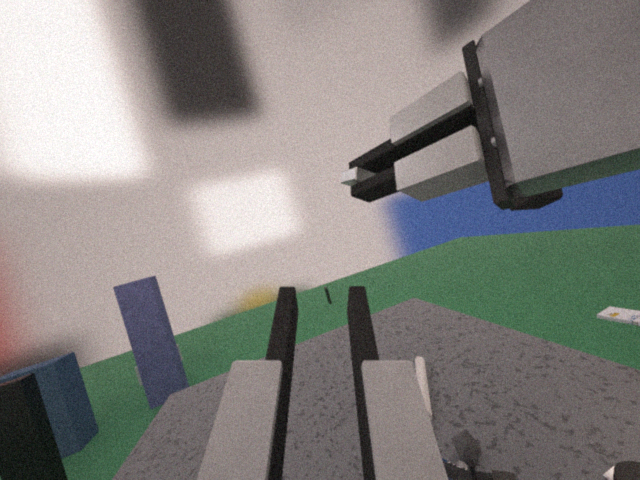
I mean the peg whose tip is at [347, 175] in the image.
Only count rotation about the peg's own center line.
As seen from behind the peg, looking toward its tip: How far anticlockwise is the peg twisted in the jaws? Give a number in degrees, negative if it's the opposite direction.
10
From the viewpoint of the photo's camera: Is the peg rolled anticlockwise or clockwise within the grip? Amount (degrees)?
Clockwise, 10°
